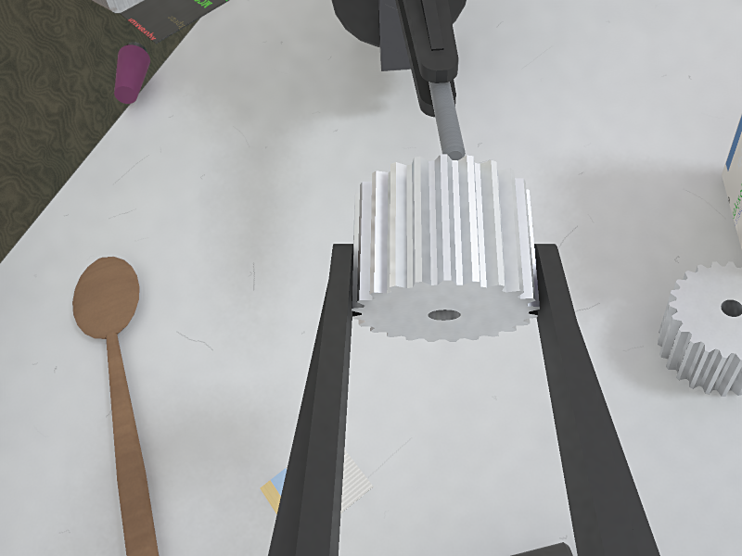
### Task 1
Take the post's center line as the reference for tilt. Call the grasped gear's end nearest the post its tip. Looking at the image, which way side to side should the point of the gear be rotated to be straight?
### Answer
Left
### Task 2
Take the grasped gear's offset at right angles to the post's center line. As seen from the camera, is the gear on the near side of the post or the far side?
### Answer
near
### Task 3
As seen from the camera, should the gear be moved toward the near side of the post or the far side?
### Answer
far
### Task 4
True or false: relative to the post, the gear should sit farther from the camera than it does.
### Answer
True
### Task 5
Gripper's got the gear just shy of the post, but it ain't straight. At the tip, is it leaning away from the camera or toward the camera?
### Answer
Toward
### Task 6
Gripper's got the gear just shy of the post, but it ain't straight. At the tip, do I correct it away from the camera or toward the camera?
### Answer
Away
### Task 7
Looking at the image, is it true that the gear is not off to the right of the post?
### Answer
Yes
